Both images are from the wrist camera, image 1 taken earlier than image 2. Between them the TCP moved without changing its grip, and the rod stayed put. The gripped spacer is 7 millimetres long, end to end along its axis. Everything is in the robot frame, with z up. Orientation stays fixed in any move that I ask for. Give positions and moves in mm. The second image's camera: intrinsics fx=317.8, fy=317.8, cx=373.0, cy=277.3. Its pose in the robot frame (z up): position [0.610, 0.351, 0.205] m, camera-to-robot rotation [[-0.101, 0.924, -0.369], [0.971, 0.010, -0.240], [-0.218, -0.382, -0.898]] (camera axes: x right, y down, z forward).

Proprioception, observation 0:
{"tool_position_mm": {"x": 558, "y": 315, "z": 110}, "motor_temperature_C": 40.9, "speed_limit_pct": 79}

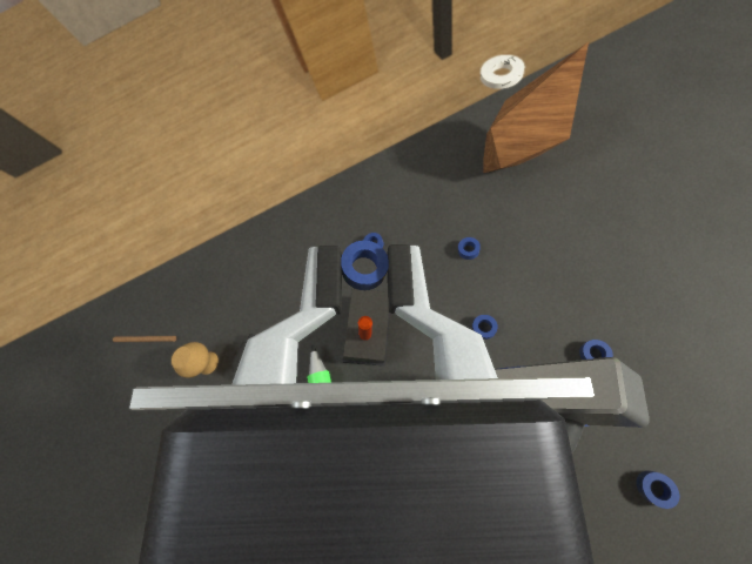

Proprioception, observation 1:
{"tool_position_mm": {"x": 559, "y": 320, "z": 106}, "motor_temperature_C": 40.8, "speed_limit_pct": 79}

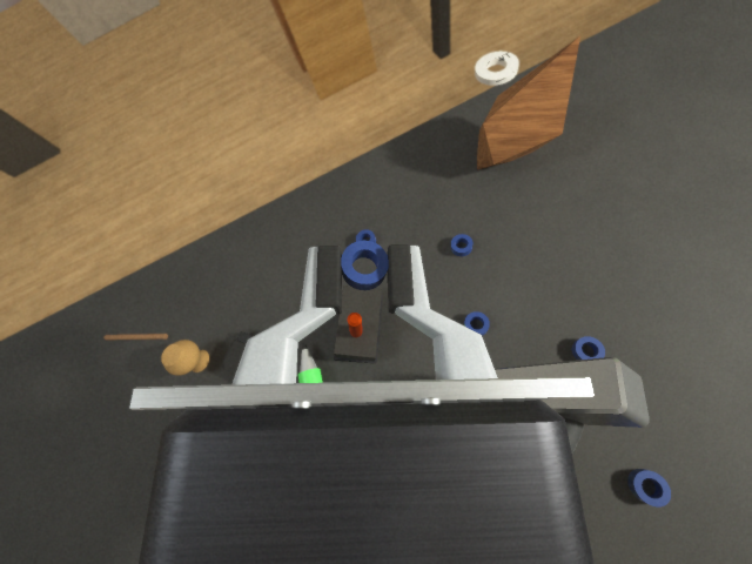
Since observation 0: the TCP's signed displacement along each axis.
{"x": 1, "y": 5, "z": -4}

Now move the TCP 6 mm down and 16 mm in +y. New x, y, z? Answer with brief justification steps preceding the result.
Now at {"x": 559, "y": 320, "z": 106}
Move by {"x": 0, "y": 16, "z": -6}
x: 559 + 0 = 559
y: 320 + 16 = 336
z: 106 - 6 = 100
=> {"x": 559, "y": 336, "z": 100}
